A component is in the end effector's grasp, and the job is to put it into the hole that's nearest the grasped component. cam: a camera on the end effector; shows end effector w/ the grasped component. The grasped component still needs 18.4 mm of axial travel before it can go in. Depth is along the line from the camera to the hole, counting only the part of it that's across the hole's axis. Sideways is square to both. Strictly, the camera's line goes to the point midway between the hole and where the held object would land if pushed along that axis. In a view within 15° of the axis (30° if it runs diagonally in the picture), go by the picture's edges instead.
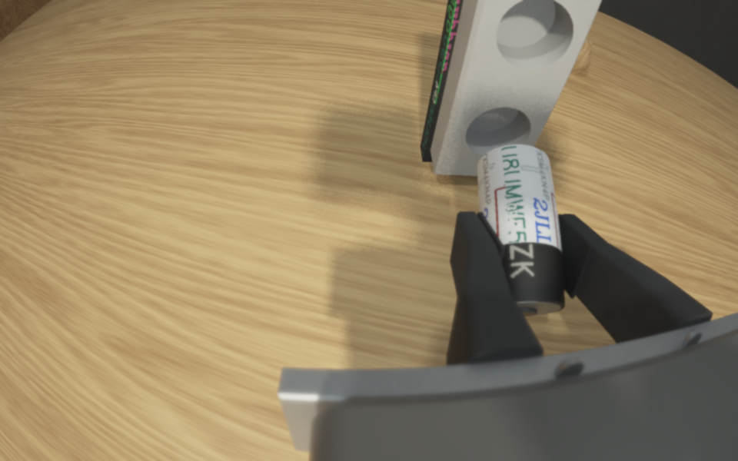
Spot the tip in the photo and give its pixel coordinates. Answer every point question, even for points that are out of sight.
(513, 165)
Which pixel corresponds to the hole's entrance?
(498, 133)
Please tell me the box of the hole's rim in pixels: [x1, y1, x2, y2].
[465, 107, 530, 156]
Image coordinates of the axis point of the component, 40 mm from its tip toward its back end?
(521, 277)
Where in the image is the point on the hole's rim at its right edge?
(530, 122)
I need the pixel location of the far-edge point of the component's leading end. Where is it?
(519, 183)
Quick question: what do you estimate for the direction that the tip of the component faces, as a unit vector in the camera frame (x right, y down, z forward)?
[0.10, -0.92, 0.38]
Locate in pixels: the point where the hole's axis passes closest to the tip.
(511, 169)
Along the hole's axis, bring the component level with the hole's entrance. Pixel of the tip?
(500, 129)
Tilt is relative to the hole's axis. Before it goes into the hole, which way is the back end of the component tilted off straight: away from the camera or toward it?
The back end is tilted 4.4° away from the camera.
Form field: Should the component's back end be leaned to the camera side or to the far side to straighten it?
The back end should be leaned 4.4° to the camera side.
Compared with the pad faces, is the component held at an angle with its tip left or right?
right
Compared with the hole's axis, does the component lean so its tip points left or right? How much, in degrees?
right, 10.3°
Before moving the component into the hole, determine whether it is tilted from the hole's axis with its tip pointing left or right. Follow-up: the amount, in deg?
right, 10.3°
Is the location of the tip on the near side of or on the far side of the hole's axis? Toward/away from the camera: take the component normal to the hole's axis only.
near side
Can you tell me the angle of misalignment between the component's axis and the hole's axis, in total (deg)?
11.2°
